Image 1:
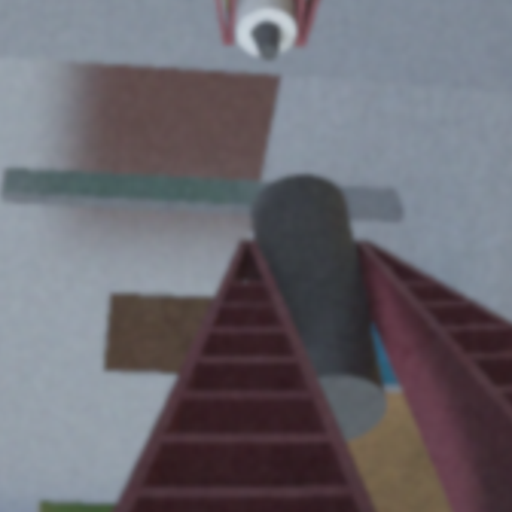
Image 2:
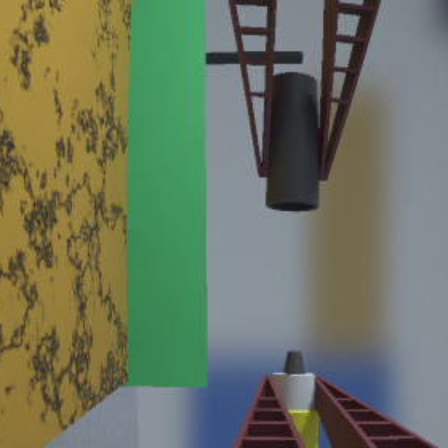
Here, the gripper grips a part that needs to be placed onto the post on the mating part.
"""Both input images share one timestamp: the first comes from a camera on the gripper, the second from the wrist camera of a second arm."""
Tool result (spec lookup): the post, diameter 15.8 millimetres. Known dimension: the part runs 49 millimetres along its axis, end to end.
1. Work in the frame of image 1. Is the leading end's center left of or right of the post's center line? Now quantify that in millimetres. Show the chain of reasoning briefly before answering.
Leading end at x=298, y=210, post at x=269, y=53
Gap along the axis ≈ 51.1 mm
Pushed straight on, it lands at x=275, y=50
Its miss has a component of 6.9 px right
Scale that way ≈ 4.24 px/mm
Offset = 6.9 / 4.24 = 1.6 mm
Answer: 1.6 mm right

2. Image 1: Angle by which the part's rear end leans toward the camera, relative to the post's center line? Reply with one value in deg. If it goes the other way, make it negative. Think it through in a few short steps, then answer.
Leading end at x=298, y=210
30 mm back along its center line: x=316, y=325
If it were straight, that would be at x=314, y=335
The difference has a component of 8.6 px toward the camera
At about 3.28 px/mm, that's 8.6 / 3.28 = 2.6 mm
Its rear end leans asin(2.6 / 30) = 5° that way, so its leading end points away from the camera
Answer: 5
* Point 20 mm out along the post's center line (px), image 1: x=277, y=108
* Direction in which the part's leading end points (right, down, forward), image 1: [0.02, -0.64, 0.77]
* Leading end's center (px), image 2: x=292, y=206
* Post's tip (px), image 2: x=294, y=351
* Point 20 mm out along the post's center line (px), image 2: x=295, y=293
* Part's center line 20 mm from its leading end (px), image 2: x=292, y=153
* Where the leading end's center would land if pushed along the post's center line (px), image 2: x=290, y=351

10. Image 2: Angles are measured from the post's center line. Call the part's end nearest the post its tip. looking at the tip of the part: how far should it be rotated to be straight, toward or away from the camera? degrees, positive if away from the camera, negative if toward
-5°

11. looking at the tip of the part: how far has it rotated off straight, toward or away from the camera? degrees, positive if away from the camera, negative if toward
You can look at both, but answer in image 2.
+5°
